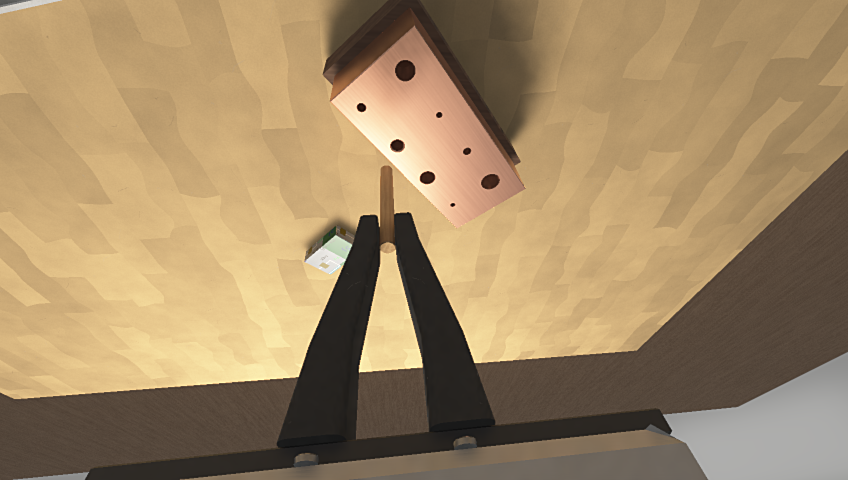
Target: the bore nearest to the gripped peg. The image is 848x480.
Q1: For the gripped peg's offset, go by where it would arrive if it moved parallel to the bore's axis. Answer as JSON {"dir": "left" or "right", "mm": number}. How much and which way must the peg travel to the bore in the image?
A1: {"dir": "right", "mm": 7.4}
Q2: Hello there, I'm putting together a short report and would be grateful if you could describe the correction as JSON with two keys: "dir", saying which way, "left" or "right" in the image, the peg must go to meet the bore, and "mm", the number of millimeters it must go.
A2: {"dir": "right", "mm": 7.4}
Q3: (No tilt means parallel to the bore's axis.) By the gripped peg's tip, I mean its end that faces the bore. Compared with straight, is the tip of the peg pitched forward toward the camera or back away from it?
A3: The tip is pitched back away from the camera.
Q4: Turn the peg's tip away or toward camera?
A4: toward
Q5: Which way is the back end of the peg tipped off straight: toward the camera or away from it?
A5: The back end is tipped toward the camera.
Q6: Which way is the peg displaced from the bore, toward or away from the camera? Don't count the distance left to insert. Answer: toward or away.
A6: toward
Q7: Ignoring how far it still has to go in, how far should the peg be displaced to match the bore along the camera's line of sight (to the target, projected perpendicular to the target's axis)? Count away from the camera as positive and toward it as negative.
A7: +1.5 mm
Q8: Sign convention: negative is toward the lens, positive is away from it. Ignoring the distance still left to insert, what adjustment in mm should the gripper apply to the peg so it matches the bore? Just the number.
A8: 1.5
